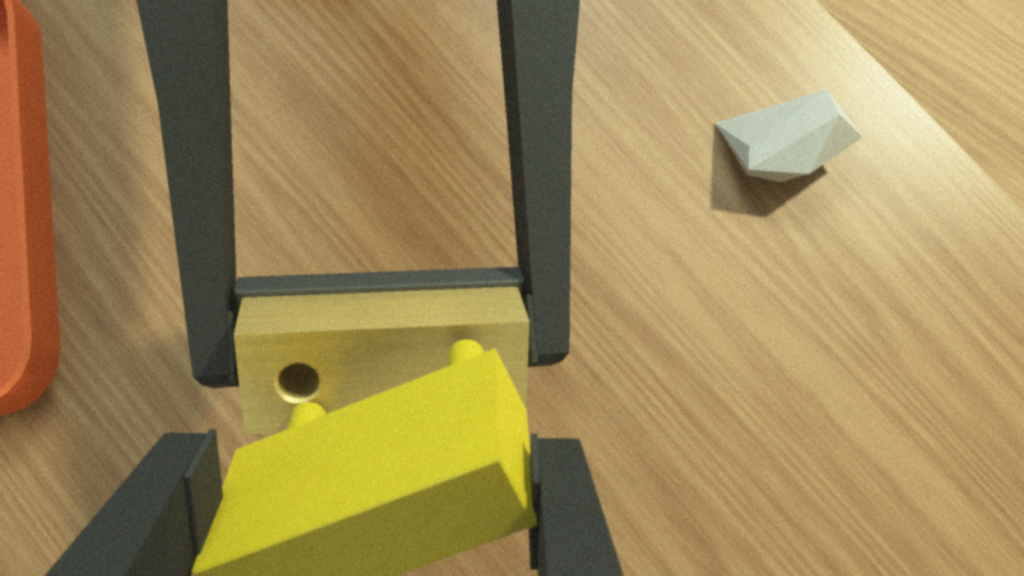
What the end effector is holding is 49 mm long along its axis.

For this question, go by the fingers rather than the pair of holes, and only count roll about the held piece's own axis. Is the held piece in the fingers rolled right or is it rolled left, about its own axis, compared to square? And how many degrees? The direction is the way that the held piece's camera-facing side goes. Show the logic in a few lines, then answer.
Across its leading end, its midline runs from [294, 421] to [482, 347]
Square in the fingers, that would run from [281, 385] to [491, 384]
So it's rolled about 24° left
Final answer: Left, 24°
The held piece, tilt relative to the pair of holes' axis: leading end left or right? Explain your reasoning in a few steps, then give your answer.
Leading end at [386, 385]
30 mm back along its center line: [373, 476]
If it were straight, that would be at [392, 474]
The difference has a component of 18.4 px left
At about 5.8 px/mm, that's 18.4 / 5.8 = 3.2 mm
Its tail end leans asin(3.2 / 30) = 6° that way, so its leading end points right
Final answer: Right
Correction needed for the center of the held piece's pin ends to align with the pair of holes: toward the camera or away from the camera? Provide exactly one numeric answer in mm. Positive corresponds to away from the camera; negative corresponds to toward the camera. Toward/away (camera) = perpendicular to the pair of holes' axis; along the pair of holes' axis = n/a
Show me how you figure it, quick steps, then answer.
Leading end at [386, 385], pair of holes at [386, 378]
Gap along the axis ≈ 2.2 mm
Pushed straight in, it lands at [386, 379]
Its miss has a component of 1.2 px away from the camera
Scale that way ≈ 4.23 px/mm
Offset = 1.2 / 4.23 = 0.3 mm
Final answer: -0.3
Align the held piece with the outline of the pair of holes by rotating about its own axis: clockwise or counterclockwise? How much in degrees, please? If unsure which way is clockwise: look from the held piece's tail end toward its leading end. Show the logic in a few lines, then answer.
Across its leading end, its midline runs from [294, 421] to [482, 347]
Matched to the pair of holes, that would run from [281, 384] to [491, 385]
So it's rolled about 25° counterclockwise
Final answer: Clockwise, 25°
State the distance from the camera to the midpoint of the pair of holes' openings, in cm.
20.3 cm
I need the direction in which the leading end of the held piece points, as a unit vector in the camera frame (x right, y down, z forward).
[-0.04, -0.44, 0.90]
